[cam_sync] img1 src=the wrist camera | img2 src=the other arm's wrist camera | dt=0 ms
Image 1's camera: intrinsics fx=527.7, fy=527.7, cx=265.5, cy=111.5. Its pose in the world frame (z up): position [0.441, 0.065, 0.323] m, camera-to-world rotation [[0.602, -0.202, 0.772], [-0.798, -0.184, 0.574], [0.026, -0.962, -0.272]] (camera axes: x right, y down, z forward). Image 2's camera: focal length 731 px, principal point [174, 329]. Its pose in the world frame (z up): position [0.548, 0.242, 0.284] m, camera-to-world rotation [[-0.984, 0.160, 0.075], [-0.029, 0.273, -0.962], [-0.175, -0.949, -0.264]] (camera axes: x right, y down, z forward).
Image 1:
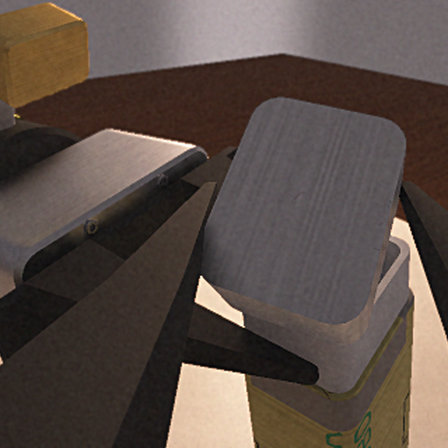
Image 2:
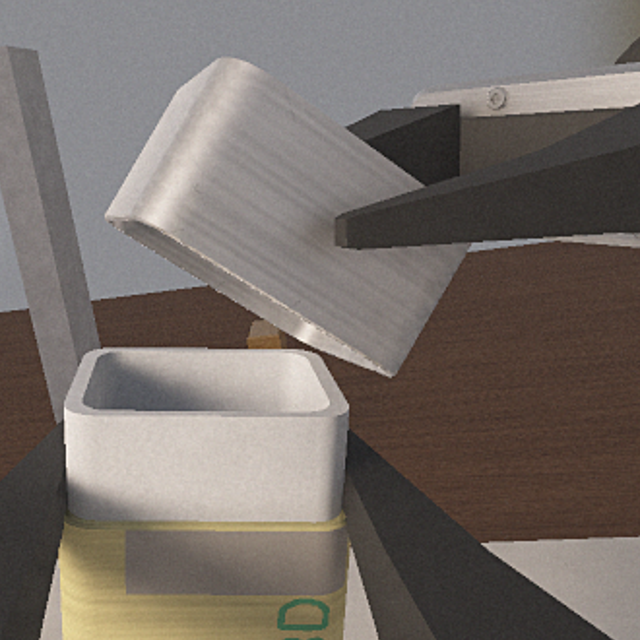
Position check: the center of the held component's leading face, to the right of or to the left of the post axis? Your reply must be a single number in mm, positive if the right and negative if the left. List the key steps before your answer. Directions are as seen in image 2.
Leading end at [239, 293], post at [203, 378]
Gap along the axis ≈ 14.6 mm
Pushed straight on, it lands at [236, 379]
Its miss has a component of 32.9 px to the right
Scale that way ≈ 6.03 px/mm
Offset = 32.9 / 6.03 = 5.5 mm
=> 5.5
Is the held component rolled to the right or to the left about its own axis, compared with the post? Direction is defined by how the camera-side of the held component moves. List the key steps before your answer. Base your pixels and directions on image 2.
Across its leading end, its midline runs from [113, 216] to [351, 362]
Matched to the post, that would run from [111, 218] to [363, 366]
So it's rolled about 12° to the right
=> right
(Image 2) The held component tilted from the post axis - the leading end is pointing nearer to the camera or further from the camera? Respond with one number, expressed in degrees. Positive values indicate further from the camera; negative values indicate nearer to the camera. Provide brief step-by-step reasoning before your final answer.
If it were straight, the held component would be seen about 77° from end-on
It's seen about 95° from end-on
Its rear end leans 95 - 77 = 18° further from the camera, so its leading end points nearer to the camera
=> -18
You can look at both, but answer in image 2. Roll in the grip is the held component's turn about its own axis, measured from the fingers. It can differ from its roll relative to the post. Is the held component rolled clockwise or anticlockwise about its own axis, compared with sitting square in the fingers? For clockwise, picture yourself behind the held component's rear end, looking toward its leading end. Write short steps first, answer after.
Across its leading end, its midline runs from [113, 216] to [351, 362]
Square in the fingers, that would run from [129, 220] to [326, 351]
So it's rolled about 19° clockwise
=> clockwise
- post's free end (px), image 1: [327, 267]
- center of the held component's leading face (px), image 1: [313, 234]
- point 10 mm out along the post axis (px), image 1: [326, 238]
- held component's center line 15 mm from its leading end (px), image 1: [307, 212]
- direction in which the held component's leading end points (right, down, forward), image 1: [0.16, 0.53, 0.83]
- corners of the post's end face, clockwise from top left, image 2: [87, 347], [316, 349], [356, 417], [58, 415]
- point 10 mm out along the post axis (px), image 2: [204, 320]
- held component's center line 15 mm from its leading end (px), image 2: [286, 212]
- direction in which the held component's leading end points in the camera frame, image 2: [-0.50, 0.86, 0.00]
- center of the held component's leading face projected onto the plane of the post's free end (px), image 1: [315, 279]
